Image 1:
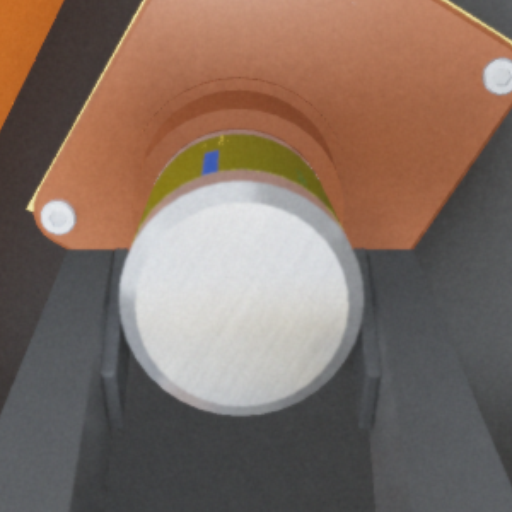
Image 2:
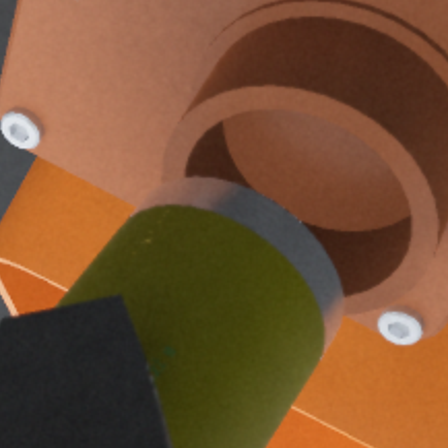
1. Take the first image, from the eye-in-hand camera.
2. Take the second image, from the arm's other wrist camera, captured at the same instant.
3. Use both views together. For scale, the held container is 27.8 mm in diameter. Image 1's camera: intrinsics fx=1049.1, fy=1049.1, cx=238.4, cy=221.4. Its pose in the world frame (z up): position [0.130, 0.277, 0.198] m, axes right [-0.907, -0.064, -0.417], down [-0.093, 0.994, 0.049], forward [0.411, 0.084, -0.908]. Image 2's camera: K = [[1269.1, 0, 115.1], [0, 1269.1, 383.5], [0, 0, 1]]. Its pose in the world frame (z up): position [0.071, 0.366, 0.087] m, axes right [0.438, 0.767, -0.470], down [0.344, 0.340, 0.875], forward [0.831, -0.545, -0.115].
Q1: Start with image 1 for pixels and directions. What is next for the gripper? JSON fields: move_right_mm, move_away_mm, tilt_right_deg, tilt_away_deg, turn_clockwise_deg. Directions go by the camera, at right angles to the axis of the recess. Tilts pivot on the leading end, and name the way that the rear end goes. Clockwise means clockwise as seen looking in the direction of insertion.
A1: {"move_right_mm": 0.1, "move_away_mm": 3.0, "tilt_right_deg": -1, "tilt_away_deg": 6, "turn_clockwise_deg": 0}
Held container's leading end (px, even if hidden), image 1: (237, 216)
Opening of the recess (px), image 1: (238, 212)
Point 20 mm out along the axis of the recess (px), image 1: (237, 255)
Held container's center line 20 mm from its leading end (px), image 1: (239, 246)
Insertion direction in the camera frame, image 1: [0.00, -0.33, 0.95]
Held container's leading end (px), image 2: (242, 262)
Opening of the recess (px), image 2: (294, 209)
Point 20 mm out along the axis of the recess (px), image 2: (237, 319)
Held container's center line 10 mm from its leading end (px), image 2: (203, 317)
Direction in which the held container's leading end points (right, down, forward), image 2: [0.51, -0.68, 0.53]
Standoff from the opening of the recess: 0.0104 m
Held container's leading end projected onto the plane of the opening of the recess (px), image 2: (271, 208)
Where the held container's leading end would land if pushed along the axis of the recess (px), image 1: (237, 195)
